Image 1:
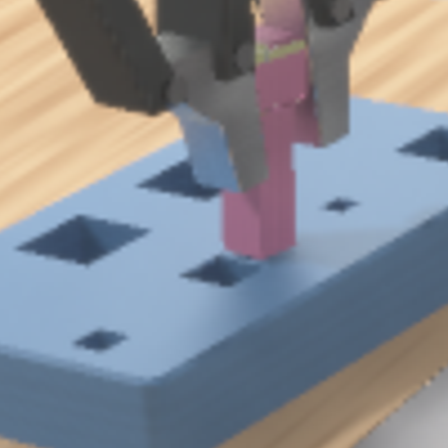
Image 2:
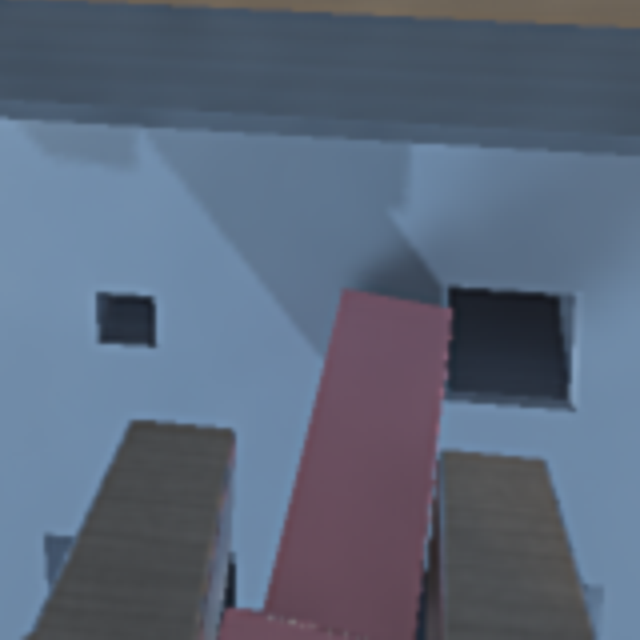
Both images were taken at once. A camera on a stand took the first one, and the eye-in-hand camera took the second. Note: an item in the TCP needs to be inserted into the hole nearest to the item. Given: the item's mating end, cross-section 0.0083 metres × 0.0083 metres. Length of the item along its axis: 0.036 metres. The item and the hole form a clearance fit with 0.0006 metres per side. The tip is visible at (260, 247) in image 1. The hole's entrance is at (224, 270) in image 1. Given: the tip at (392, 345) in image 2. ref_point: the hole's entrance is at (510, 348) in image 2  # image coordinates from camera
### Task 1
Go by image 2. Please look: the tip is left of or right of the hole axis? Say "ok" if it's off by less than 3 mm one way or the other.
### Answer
Left
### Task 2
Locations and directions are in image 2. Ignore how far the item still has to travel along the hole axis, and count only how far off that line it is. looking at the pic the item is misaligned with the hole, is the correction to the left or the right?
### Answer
to the right
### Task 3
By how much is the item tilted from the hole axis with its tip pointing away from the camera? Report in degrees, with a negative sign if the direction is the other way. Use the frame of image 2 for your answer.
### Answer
1
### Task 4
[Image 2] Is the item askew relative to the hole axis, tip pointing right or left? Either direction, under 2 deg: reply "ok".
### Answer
Right
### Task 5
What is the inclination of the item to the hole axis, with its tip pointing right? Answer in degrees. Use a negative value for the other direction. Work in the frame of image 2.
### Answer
4
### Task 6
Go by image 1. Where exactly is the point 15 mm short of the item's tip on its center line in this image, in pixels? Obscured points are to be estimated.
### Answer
(257, 158)
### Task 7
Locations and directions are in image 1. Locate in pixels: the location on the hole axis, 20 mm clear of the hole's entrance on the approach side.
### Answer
(212, 153)
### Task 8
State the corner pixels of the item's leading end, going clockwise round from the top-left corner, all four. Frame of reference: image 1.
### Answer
(223, 249), (258, 235), (296, 245), (261, 259)
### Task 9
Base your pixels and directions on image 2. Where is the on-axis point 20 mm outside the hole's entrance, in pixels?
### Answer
(523, 633)
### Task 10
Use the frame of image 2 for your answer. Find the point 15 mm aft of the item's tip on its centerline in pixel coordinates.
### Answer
(358, 536)
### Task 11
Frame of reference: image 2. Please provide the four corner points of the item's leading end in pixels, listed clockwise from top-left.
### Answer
(342, 288), (452, 309), (442, 402), (335, 380)
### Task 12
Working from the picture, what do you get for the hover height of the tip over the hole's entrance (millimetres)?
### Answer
0.5 mm
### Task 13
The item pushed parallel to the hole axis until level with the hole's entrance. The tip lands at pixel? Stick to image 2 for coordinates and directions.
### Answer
(393, 339)
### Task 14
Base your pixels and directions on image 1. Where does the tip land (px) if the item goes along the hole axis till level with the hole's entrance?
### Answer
(260, 250)
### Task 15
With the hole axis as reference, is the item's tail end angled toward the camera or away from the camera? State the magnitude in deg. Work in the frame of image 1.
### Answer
Away, 3 deg
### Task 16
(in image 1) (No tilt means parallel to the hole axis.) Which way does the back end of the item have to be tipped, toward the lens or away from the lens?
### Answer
Toward the lens
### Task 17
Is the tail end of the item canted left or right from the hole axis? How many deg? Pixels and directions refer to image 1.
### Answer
Right, 4 deg
